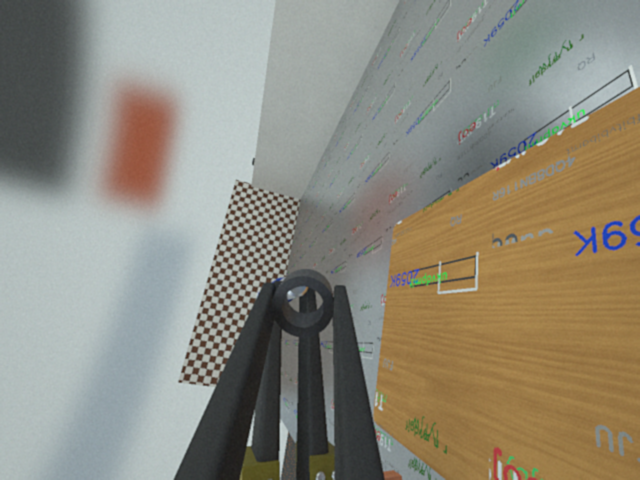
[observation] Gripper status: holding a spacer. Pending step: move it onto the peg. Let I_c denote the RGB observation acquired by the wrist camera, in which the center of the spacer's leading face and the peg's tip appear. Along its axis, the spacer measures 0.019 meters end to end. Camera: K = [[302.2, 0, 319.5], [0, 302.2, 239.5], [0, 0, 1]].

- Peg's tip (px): (296, 284)
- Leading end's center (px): (305, 295)
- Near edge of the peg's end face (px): (287, 287)
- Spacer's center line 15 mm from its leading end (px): (303, 304)
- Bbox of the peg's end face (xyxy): [287, 274, 306, 294]
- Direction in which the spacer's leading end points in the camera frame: [0.01, -0.08, 1.00]
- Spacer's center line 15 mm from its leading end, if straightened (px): (314, 293)
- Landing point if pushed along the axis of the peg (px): (296, 298)

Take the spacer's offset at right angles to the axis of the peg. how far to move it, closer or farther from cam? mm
farther, 3 mm

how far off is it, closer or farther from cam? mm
closer, 3 mm

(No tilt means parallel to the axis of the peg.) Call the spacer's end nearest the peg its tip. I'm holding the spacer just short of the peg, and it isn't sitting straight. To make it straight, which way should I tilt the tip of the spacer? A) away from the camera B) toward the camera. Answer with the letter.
B

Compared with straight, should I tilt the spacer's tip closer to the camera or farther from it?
Closer to the camera.

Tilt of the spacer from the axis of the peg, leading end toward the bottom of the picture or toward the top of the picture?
Up

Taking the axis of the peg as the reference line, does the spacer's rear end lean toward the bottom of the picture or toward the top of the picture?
Down

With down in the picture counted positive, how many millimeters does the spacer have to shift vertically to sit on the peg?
-7 mm

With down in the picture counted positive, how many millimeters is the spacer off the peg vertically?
7 mm
